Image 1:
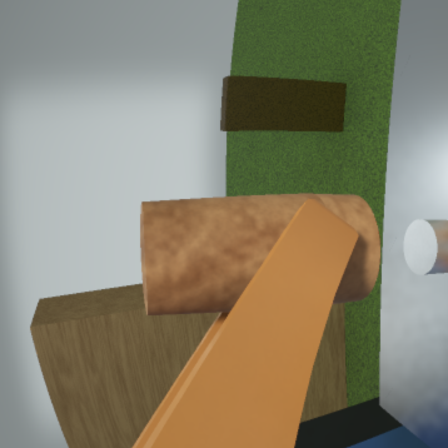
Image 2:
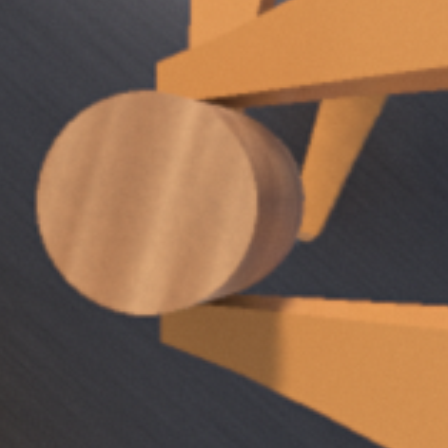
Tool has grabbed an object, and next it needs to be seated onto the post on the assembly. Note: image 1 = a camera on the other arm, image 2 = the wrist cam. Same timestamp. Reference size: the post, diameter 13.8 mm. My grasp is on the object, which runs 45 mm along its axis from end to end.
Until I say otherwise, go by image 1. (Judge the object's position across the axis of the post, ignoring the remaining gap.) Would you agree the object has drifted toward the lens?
Yes

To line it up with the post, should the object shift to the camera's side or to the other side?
the other side
